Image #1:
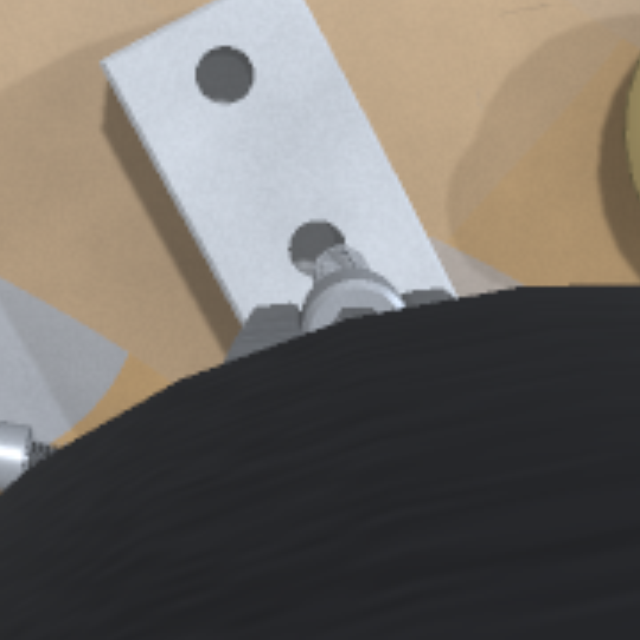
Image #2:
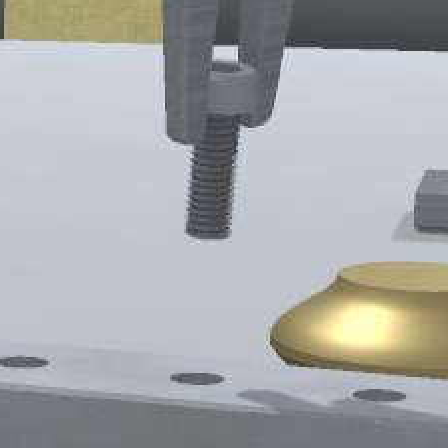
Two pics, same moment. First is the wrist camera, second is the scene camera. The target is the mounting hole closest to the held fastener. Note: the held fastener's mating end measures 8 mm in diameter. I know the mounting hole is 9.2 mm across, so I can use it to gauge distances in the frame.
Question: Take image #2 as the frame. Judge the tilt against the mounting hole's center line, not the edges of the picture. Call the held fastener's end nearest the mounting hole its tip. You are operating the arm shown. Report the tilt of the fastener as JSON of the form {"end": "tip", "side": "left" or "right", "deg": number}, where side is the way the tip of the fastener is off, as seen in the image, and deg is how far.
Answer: {"end": "tip", "side": "left", "deg": 2.9}
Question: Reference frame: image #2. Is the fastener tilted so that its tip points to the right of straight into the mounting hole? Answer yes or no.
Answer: no
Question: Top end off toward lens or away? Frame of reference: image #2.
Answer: toward
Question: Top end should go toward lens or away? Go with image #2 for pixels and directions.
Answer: away
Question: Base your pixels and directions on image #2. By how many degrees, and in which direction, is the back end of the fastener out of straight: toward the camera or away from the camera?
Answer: 7.9°, toward the camera
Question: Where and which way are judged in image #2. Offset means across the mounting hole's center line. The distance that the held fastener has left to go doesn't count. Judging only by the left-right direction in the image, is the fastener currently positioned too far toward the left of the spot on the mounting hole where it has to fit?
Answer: No
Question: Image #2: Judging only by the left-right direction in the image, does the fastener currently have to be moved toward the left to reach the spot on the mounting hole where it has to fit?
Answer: Yes
